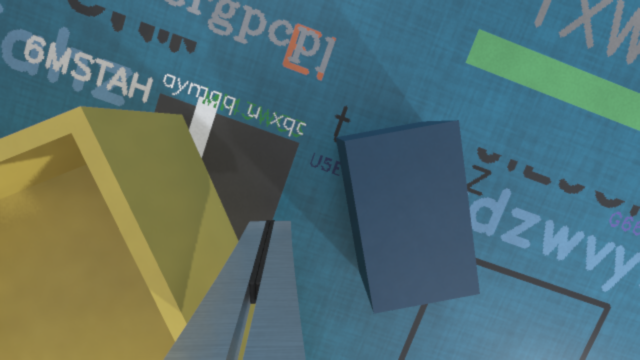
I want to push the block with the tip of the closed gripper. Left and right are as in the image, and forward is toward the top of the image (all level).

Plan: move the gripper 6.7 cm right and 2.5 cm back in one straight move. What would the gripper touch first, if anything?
The block

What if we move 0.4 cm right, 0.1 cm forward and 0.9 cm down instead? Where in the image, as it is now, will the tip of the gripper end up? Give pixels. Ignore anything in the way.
(284, 219)
